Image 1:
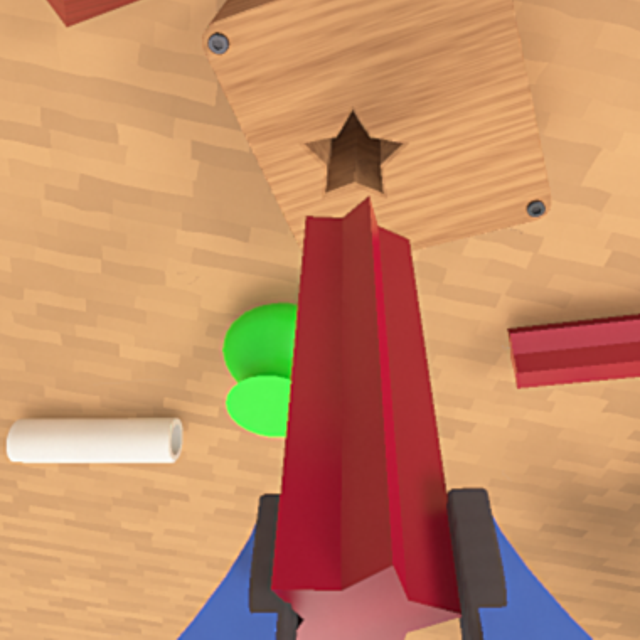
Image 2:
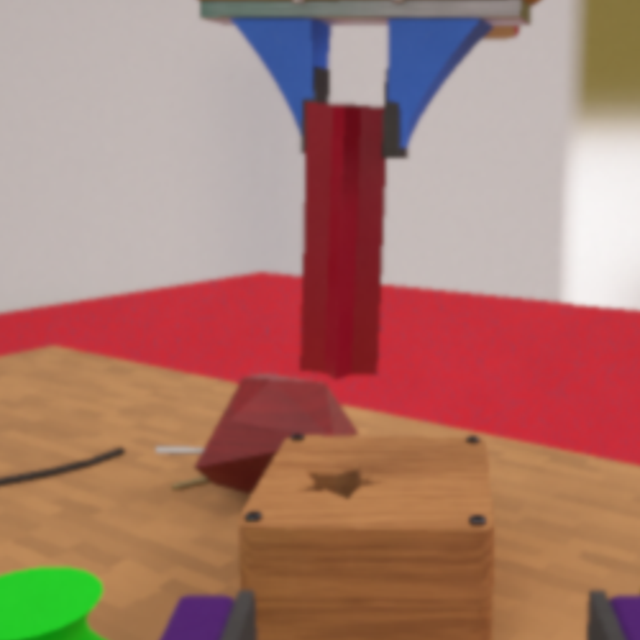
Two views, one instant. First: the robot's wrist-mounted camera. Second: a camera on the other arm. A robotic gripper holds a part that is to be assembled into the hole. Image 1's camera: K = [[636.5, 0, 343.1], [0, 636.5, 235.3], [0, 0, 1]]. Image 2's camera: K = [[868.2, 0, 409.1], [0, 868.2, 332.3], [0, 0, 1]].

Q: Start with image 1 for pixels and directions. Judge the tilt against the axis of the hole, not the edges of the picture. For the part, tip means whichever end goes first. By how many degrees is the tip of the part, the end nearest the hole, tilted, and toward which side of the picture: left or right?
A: 3° to the left
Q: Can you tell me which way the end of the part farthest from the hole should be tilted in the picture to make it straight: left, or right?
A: Left
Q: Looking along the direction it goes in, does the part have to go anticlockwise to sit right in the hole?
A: Yes
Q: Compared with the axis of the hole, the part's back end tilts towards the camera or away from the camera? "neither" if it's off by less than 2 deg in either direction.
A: neither
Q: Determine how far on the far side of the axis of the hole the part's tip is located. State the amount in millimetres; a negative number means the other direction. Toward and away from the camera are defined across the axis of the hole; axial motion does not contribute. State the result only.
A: 0.5
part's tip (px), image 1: [353, 241]
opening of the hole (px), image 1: [353, 159]
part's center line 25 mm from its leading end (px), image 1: [354, 305]
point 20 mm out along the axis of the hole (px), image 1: [350, 193]
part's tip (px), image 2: [340, 369]
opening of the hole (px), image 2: [339, 481]
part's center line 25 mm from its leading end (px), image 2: [342, 300]
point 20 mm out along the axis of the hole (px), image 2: [337, 428]
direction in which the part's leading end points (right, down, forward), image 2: [-0.05, 0.98, 0.21]
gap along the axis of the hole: 42.3 mm
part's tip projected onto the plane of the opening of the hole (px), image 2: [342, 482]
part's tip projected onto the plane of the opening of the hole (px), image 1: [359, 161]
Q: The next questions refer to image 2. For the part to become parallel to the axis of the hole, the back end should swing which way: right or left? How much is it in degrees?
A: 3 deg left
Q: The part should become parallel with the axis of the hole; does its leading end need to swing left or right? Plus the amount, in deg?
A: 3 deg right
